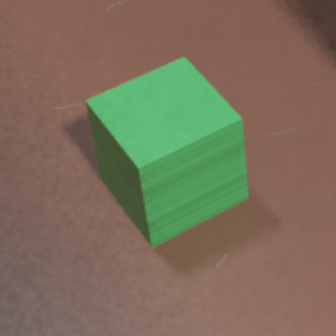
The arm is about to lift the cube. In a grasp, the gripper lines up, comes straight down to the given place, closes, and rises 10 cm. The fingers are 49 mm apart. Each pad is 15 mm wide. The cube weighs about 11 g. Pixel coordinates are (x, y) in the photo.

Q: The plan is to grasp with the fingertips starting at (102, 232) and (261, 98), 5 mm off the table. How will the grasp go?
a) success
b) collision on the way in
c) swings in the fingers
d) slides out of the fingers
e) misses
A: a
